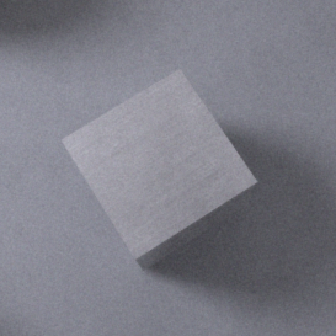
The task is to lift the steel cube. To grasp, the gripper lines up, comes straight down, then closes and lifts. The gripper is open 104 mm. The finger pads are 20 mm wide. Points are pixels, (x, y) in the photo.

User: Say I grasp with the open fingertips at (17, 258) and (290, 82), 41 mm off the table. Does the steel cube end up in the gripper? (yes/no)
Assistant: yes
